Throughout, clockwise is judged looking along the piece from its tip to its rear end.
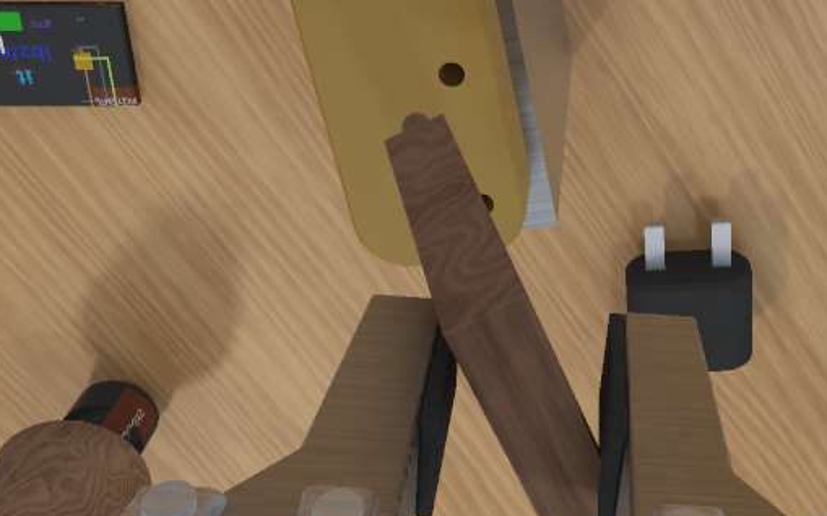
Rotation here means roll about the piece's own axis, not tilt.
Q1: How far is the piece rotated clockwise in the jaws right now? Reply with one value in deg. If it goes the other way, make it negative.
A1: 26.2
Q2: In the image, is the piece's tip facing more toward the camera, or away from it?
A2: Away
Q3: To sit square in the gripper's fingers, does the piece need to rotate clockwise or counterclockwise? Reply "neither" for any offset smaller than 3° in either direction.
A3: Counterclockwise
